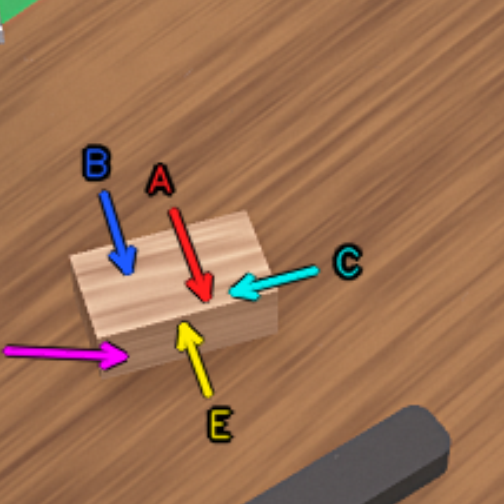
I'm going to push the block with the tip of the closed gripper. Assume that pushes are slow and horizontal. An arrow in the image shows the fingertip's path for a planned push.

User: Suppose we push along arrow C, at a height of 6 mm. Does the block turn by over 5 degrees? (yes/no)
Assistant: no
